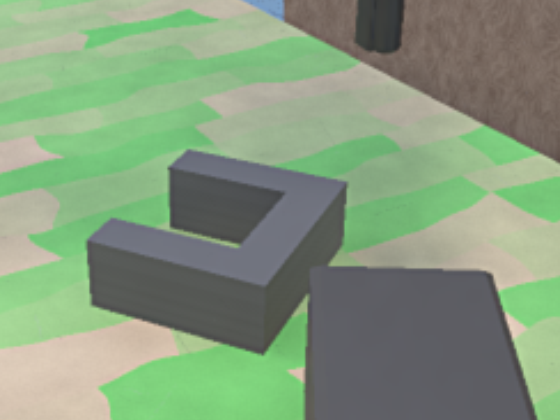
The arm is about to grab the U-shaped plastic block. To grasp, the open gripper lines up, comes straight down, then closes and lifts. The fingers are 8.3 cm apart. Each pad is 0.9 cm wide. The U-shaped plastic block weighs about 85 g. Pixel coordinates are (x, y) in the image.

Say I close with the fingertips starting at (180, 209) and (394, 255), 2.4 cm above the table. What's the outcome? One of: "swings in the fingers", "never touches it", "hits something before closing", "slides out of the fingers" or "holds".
holds
